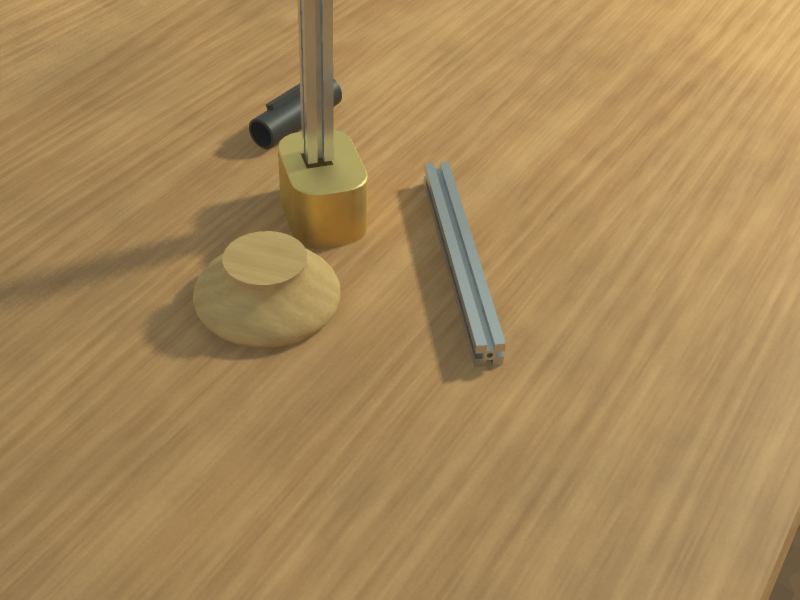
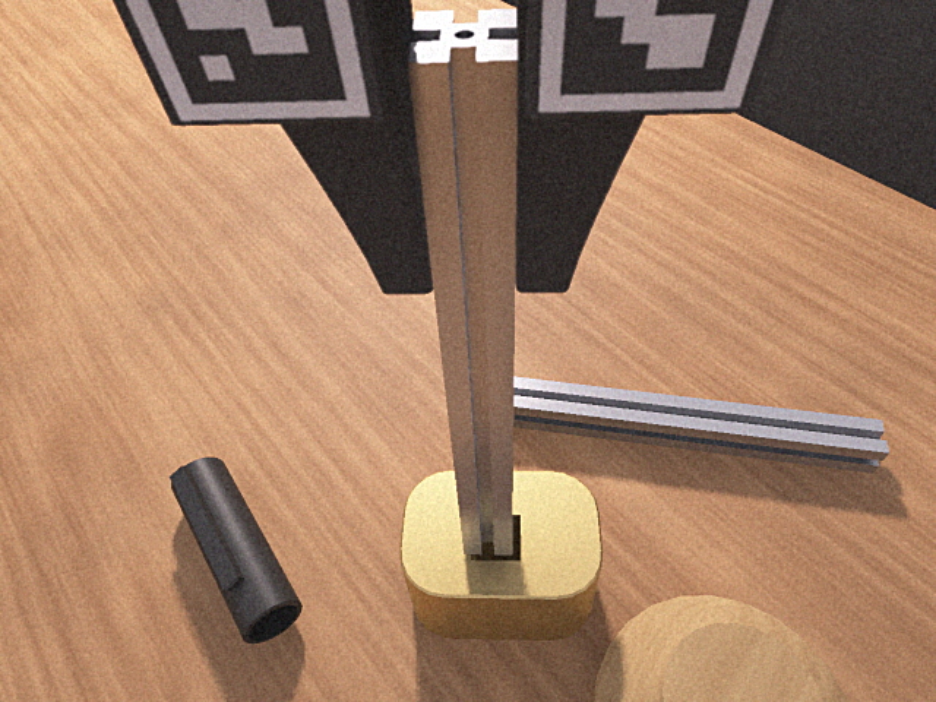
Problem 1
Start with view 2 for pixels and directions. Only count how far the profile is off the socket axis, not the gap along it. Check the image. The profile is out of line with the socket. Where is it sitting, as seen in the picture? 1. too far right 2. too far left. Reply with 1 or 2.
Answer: 2
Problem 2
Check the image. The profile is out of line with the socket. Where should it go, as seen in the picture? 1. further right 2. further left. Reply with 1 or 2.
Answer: 1
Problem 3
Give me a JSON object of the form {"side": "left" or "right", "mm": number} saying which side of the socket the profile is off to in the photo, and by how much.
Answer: {"side": "left", "mm": 1.6}
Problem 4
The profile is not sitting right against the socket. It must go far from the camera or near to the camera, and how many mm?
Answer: Near to the camera, by 0.9 mm.
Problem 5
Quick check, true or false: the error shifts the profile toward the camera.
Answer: False
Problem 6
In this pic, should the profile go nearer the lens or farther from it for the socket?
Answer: Nearer
